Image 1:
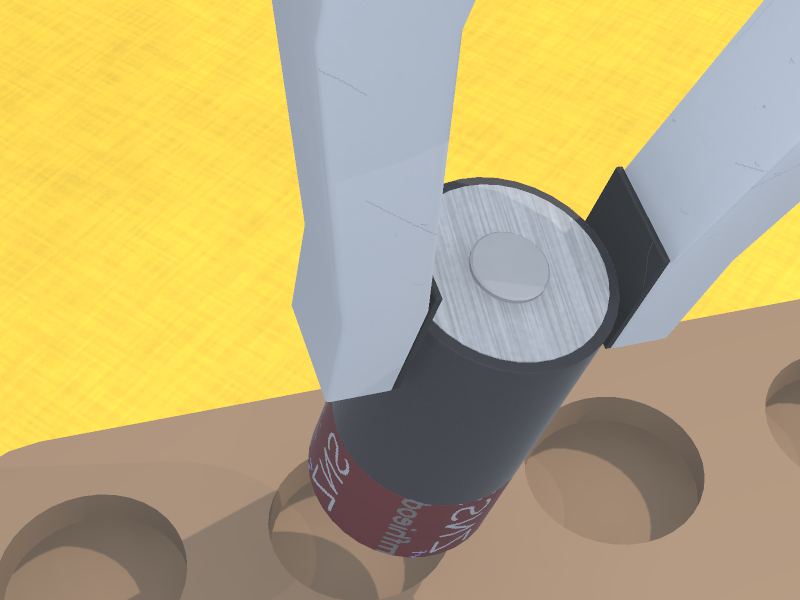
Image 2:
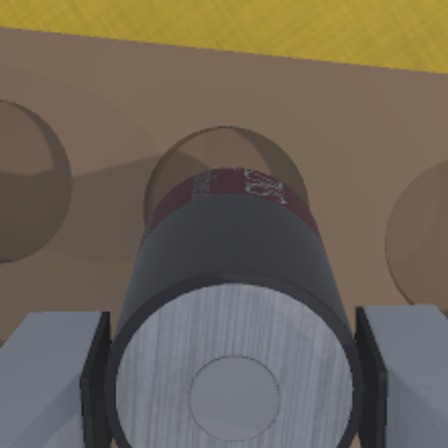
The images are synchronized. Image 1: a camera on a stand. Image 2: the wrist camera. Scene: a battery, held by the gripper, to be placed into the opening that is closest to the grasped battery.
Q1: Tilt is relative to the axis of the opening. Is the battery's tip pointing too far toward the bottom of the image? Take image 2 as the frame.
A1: No
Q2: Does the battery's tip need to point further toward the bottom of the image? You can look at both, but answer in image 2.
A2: Yes
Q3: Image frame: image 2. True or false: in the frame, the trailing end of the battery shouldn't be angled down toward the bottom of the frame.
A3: True
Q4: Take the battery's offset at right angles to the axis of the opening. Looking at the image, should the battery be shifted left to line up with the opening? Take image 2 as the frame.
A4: Yes
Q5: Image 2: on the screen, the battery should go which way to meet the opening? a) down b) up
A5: b
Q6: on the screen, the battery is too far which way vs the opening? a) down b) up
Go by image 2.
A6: a
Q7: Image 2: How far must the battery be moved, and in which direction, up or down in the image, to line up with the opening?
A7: 6.9 mm up
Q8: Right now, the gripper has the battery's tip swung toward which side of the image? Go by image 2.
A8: Left
